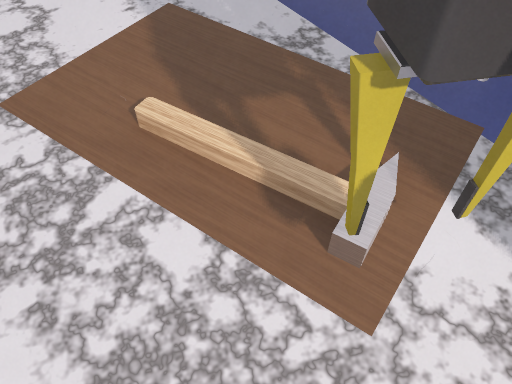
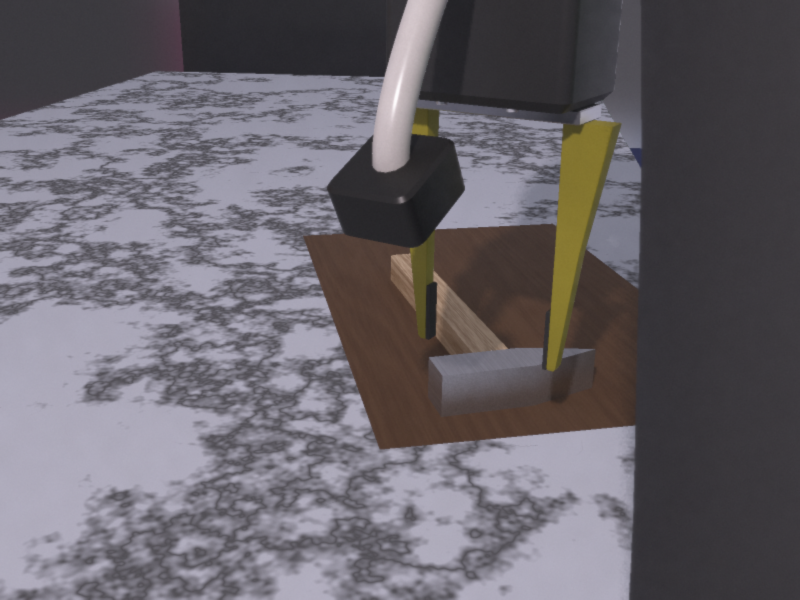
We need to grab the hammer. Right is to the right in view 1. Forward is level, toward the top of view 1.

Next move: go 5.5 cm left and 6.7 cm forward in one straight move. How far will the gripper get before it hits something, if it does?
All the way
